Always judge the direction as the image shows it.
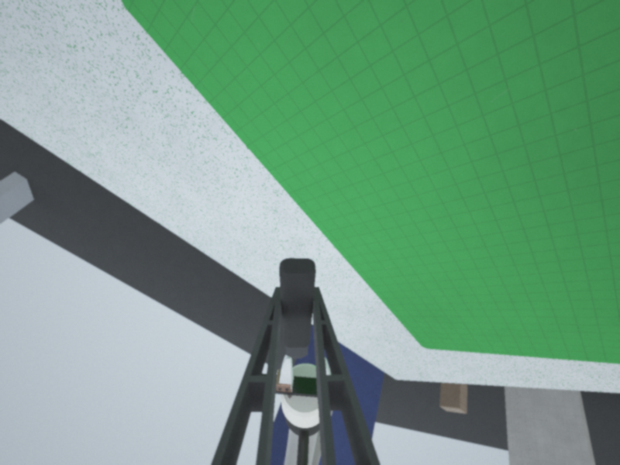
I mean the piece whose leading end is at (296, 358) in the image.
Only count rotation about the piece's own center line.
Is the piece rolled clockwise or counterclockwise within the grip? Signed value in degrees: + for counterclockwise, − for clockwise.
0
